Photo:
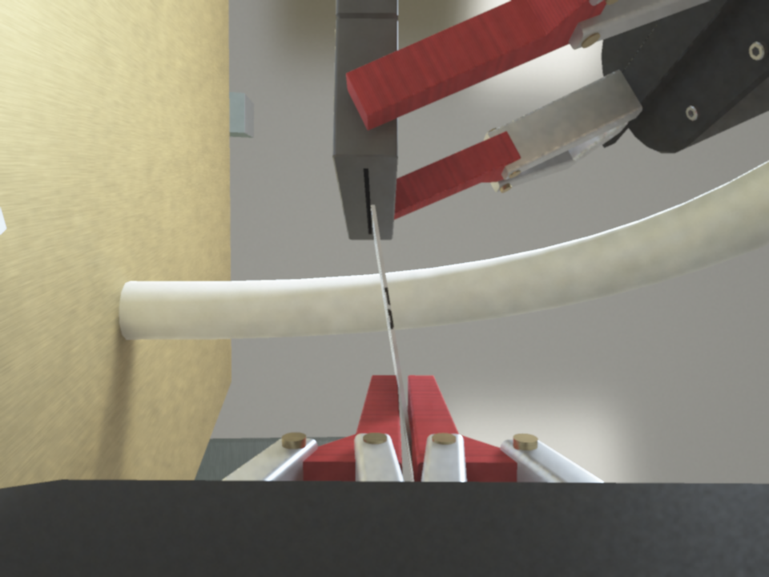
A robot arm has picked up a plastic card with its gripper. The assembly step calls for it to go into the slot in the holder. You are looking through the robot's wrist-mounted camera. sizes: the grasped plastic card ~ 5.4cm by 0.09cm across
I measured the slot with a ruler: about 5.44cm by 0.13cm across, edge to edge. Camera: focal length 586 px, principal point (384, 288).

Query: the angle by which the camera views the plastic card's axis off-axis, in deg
79

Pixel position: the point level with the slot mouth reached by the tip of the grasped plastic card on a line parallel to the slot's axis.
(374, 203)

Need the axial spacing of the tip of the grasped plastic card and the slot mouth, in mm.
6.9

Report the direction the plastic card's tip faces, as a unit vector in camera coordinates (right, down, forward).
[-0.15, -0.98, 0.09]

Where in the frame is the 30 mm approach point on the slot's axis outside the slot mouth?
(367, 310)

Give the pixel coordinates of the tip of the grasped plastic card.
(374, 226)

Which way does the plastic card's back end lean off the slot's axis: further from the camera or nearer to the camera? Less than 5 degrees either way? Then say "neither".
further

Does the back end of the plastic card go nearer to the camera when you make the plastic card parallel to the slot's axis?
yes

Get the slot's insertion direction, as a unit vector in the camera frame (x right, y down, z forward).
[0.00, -0.98, 0.20]

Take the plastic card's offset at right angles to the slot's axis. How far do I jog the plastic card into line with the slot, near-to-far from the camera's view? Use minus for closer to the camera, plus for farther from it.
+2.9 mm

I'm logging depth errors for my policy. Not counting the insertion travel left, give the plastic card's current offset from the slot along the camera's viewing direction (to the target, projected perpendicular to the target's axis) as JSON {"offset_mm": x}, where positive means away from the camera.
{"offset_mm": -2.9}

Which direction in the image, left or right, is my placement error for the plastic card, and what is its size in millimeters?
Right, 1.8 mm

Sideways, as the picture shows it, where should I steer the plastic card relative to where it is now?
Further left

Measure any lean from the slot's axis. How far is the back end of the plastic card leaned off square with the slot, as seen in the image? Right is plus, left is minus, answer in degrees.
9°

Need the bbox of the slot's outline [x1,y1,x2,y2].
[363, 170, 372, 233]

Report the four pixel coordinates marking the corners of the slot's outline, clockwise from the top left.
(363, 170), (368, 170), (372, 233), (368, 233)

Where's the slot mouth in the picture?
(368, 206)
